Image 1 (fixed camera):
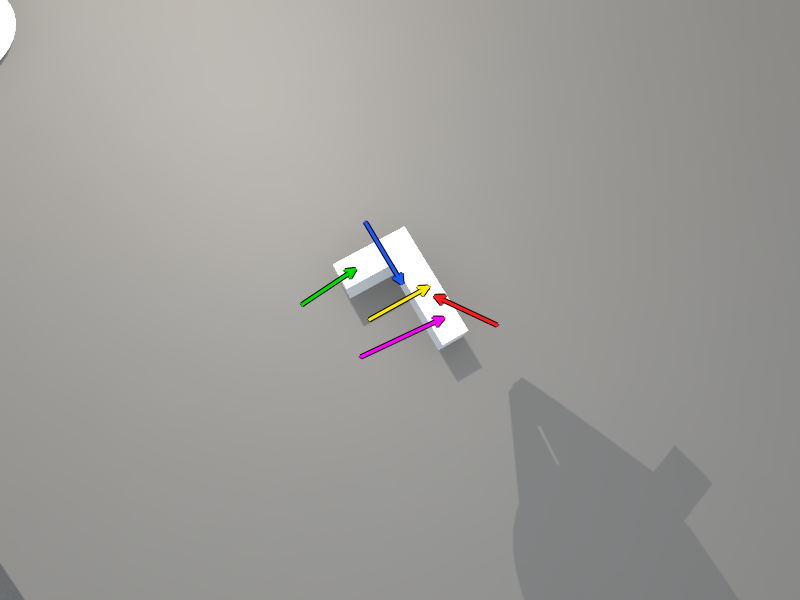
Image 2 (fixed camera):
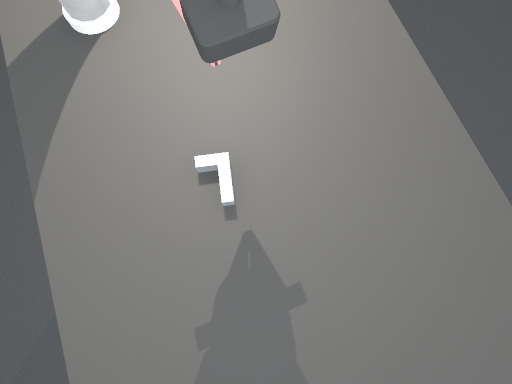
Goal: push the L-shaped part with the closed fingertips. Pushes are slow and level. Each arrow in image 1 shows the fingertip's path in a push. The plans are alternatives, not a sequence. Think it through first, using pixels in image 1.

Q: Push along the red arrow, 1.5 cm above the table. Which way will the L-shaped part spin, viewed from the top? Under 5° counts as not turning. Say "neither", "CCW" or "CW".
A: Center of mass: [404, 283]
Path: [496, 325] to [435, 296]
The line of the push goes through the center of mass.
The fingertip meets that side 56° from head-on, so it slides along it, and the force ends up left of the center of mass.
That turns it clockwise.
Answer: CW

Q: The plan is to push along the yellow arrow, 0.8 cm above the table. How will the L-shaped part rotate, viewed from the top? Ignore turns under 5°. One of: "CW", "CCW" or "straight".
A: Center of mass: [404, 283]
Path: [369, 319] to [427, 287]
Looking along the push, its line passes 0.8 cm right of the center of mass.
Pushing on the right turns it counterclockwise.
Answer: CCW

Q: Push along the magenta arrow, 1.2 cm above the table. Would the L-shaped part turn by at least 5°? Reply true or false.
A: Center of mass: [404, 283]
Path: [361, 356] to [442, 318]
Looking along the push, its line passes 3.0 cm right of the center of mass.
Pushing on the right turns it counterclockwise.
Answer: true
